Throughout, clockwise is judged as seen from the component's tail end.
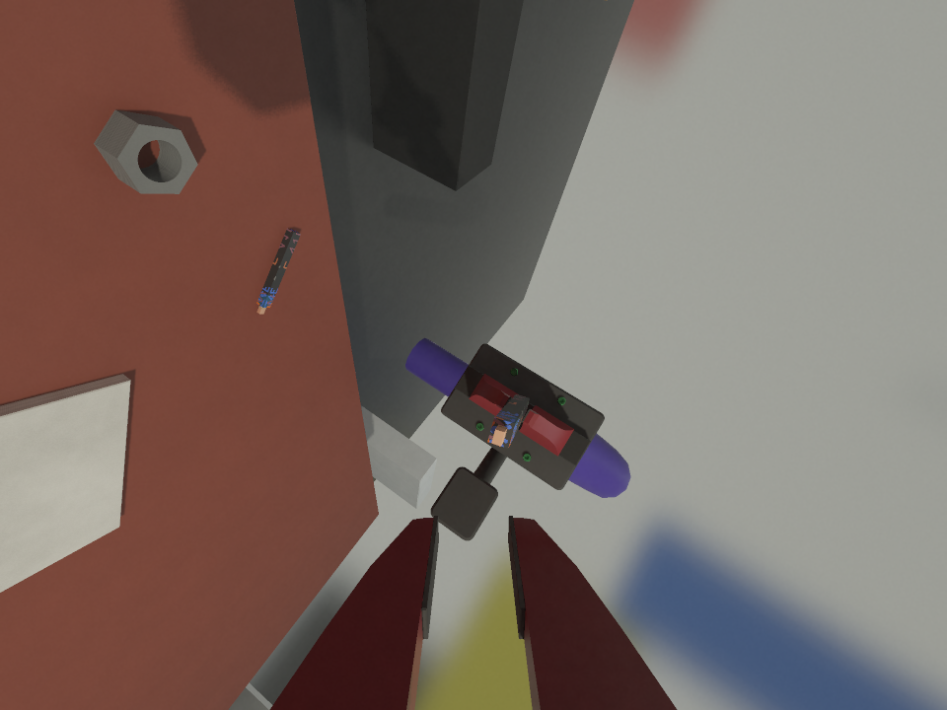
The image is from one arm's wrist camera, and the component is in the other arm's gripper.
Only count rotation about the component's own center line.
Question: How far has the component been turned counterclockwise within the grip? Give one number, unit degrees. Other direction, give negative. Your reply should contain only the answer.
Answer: -15
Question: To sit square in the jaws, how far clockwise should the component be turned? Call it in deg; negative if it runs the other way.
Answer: -15
